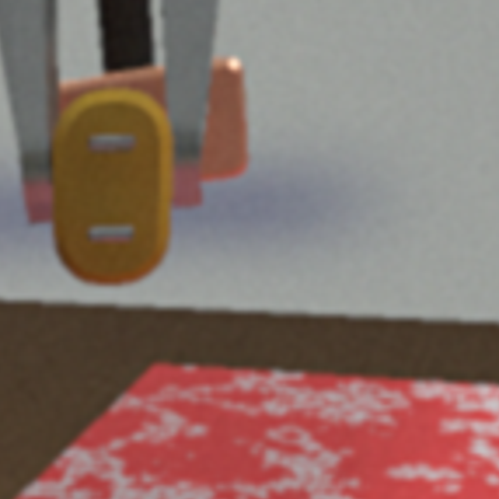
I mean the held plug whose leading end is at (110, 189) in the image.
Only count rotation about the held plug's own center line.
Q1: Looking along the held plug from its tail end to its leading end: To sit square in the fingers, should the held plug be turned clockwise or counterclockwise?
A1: clockwise
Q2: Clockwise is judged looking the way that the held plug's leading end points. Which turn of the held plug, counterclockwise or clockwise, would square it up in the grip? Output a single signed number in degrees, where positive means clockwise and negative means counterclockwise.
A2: +4
